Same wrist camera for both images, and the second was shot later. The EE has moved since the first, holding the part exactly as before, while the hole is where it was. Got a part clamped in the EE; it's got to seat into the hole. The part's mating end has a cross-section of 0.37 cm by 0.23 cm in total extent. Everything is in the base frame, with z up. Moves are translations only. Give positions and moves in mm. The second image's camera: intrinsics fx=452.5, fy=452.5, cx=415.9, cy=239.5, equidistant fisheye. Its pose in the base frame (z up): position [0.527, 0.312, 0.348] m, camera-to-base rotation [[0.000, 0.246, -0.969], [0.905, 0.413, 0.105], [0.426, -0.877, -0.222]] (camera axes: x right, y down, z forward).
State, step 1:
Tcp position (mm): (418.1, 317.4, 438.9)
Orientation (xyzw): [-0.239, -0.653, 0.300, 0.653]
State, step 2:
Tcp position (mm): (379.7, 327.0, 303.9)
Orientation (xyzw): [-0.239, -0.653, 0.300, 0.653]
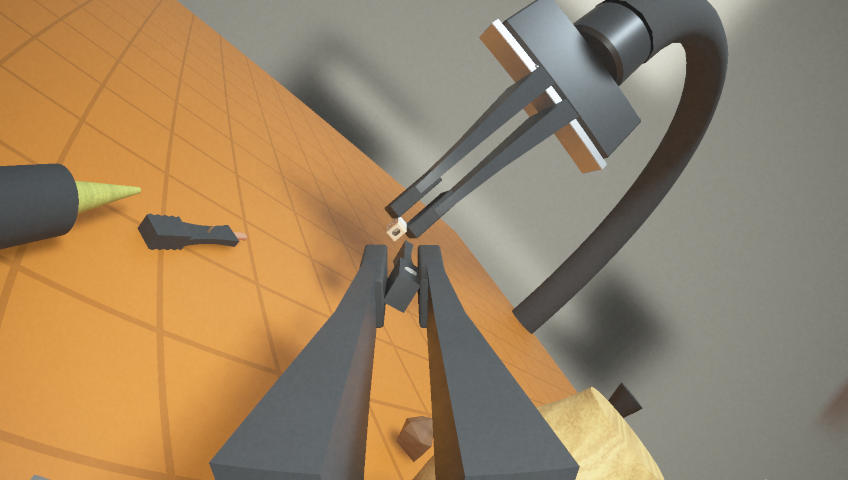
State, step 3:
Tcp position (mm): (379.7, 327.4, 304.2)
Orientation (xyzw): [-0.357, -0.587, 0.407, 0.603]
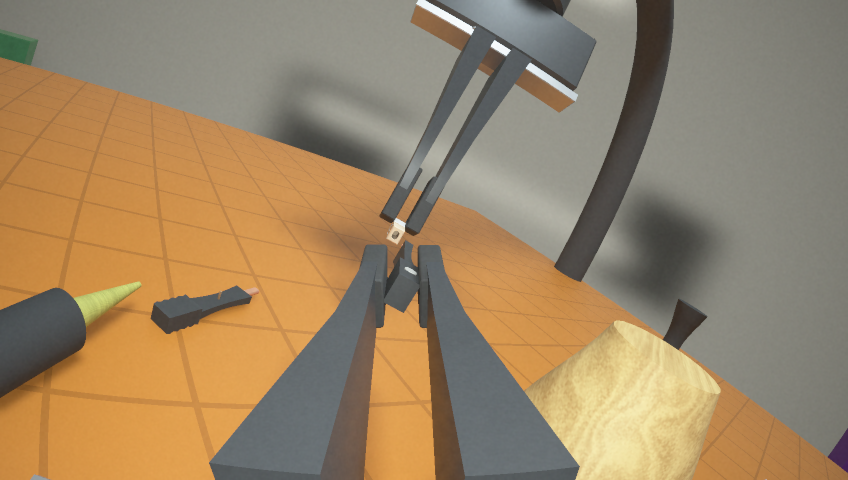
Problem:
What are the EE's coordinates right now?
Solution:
(379.7, 327.4, 304.2)
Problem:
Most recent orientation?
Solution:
[-0.357, -0.587, 0.407, 0.603]
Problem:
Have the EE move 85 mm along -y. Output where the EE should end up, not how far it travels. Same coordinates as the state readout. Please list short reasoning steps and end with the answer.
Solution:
Now at (379.7, 327.4, 304.2)
Move by (0.0, -85.0, 0.0)
x: 379.7 + 0.0 = 379.7
y: 327.4 - 85.0 = 242.4
z: 304.2 + 0.0 = 304.2
Final answer: (379.7, 242.4, 304.2)
